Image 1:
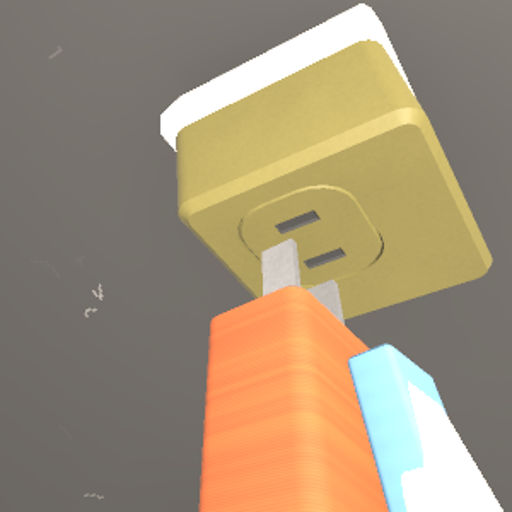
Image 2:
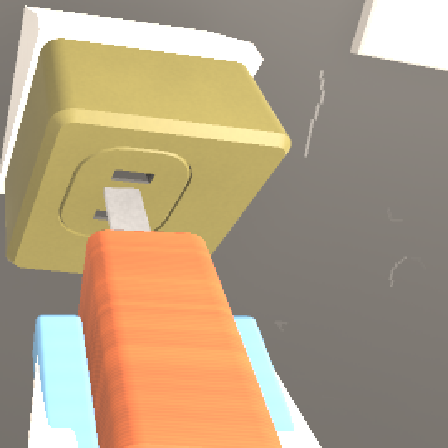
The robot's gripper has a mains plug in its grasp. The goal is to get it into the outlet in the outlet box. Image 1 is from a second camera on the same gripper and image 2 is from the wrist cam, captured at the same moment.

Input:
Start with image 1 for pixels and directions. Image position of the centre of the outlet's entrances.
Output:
[311, 241]
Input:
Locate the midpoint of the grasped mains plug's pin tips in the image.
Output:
[299, 266]
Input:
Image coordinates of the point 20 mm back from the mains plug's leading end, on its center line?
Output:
[310, 371]
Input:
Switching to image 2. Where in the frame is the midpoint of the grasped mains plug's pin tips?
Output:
[116, 214]
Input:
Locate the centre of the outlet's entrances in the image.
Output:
[122, 197]
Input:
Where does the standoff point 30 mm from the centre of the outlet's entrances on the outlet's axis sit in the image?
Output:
[161, 358]
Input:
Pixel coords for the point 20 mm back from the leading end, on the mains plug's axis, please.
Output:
[137, 313]
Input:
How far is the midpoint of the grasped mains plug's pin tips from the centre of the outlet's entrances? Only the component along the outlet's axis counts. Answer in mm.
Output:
5.6 mm
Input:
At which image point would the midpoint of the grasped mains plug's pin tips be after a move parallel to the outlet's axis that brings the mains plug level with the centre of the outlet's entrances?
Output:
[111, 190]
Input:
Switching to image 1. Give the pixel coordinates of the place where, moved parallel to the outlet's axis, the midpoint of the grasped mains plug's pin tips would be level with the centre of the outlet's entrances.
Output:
[293, 241]
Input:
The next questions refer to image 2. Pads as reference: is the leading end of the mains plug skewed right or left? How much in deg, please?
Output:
Right, 2.7°
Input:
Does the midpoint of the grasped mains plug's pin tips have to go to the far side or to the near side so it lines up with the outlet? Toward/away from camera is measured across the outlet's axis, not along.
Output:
Far side
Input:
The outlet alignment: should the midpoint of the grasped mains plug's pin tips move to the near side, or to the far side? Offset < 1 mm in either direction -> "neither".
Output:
Far side
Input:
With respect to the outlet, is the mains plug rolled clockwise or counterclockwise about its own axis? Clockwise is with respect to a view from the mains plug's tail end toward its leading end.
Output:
Counterclockwise
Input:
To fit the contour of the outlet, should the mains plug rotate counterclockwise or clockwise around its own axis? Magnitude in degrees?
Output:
Clockwise, 9.6°
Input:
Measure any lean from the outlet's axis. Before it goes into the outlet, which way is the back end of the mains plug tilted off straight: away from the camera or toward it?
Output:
The back end is tilted 8.4° toward the camera.
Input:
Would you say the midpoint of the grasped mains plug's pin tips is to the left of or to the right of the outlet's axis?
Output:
Left
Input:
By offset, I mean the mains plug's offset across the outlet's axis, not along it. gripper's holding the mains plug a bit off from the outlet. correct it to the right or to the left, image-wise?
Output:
to the right
